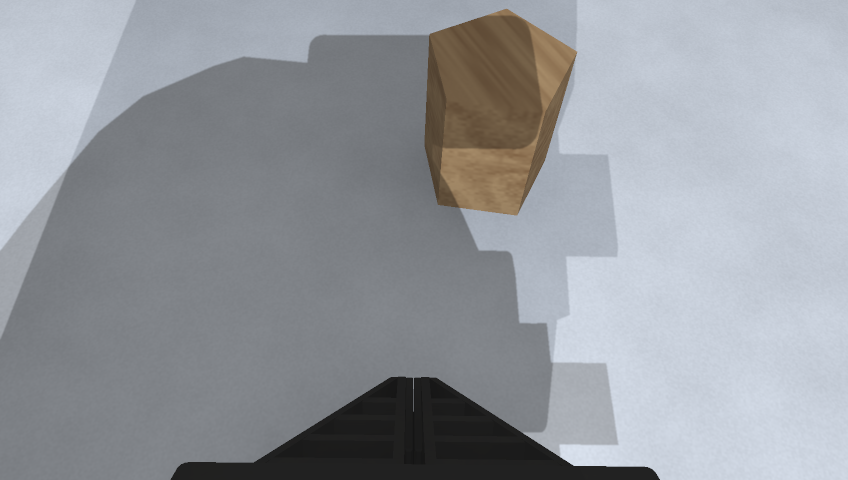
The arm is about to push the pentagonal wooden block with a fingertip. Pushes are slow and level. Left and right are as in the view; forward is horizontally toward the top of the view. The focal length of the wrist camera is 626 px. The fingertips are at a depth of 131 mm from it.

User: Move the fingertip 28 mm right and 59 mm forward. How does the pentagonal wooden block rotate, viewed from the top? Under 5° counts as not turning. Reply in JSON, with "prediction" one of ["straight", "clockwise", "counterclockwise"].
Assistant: {"prediction": "counterclockwise"}

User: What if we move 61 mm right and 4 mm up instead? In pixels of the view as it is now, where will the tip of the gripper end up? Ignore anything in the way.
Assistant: [706, 391]

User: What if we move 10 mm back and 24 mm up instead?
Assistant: [414, 412]

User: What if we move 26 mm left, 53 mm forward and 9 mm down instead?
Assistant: [314, 213]
